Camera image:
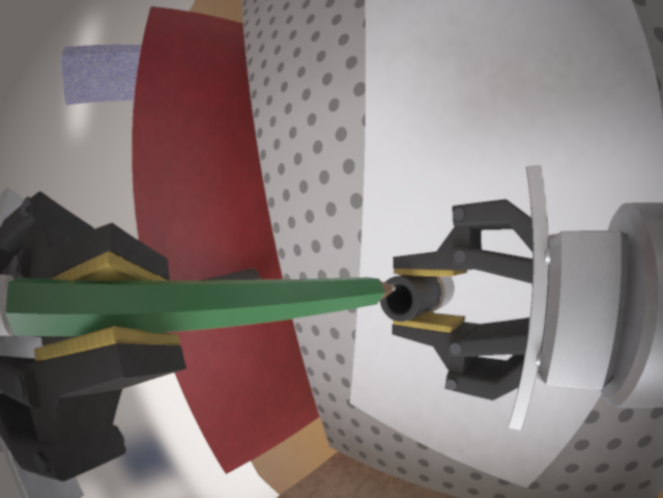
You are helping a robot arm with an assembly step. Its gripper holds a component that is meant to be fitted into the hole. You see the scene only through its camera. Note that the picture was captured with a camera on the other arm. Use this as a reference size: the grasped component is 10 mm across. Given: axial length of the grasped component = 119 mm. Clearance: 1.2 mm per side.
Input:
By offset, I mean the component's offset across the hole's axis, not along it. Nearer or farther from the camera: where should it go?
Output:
farther
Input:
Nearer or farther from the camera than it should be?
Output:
nearer
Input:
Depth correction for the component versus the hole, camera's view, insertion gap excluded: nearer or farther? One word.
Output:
farther
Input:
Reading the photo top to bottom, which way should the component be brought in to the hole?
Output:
Toward the bottom
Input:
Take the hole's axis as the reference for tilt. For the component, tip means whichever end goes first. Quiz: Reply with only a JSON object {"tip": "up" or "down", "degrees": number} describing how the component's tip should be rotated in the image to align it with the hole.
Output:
{"tip": "up", "degrees": 3}
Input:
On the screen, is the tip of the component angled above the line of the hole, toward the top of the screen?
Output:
No
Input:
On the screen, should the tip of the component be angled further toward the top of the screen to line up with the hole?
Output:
Yes
